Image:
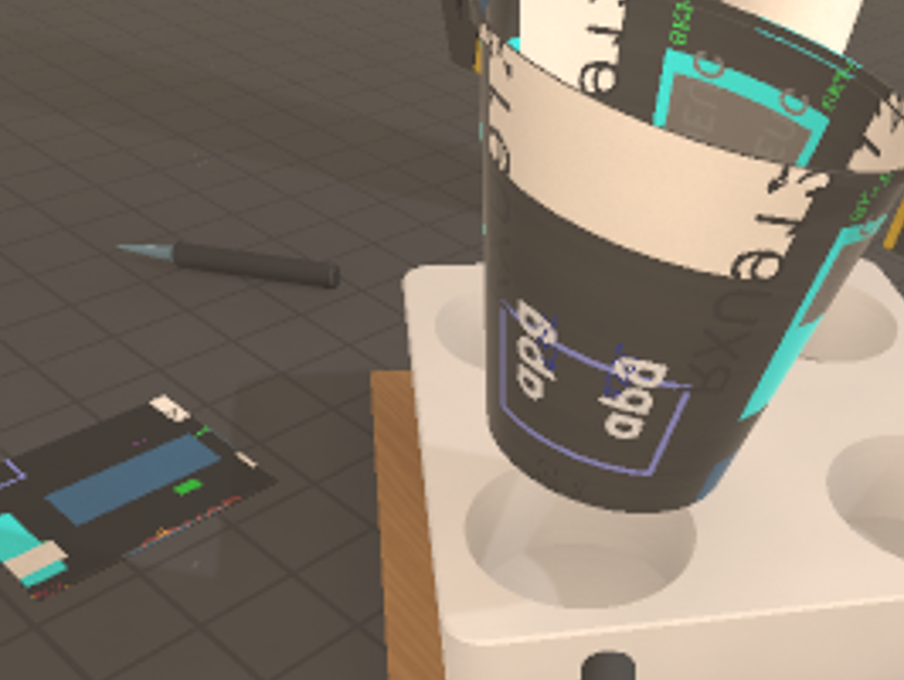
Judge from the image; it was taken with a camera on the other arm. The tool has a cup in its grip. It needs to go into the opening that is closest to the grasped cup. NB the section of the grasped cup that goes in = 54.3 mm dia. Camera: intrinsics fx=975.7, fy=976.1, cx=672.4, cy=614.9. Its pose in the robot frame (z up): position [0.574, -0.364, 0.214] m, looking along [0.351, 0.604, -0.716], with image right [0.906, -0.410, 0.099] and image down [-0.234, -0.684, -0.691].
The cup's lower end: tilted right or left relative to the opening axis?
left
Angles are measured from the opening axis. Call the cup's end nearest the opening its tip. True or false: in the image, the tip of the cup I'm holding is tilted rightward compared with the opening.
False
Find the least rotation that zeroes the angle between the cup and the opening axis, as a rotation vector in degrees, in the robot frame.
[-4, -9, 0]
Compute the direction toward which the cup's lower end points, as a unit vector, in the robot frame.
[-0.16, 0.06, -0.98]
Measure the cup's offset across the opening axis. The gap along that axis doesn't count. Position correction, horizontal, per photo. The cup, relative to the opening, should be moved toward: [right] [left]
Left
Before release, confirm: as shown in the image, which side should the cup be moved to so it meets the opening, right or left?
Left
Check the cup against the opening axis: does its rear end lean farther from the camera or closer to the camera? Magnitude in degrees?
0°
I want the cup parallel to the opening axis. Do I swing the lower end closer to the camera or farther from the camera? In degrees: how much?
0°
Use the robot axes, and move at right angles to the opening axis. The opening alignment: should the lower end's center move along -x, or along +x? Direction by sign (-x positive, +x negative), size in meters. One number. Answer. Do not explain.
+0.0041
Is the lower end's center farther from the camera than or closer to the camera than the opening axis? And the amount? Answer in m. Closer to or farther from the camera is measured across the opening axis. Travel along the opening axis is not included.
closer, 0.0016 m
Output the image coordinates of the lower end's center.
(608, 432)
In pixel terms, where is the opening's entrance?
(582, 526)
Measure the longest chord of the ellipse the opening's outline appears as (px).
232 px
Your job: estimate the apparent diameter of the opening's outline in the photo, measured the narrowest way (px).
152 px
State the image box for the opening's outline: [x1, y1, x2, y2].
[464, 456, 695, 609]
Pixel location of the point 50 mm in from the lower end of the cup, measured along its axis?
(669, 218)
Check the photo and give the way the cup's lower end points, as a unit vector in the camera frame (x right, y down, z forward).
[-0.27, 0.68, 0.68]
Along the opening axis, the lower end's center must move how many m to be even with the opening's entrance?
0.0296 m
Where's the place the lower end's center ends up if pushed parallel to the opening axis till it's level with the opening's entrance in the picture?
(602, 531)
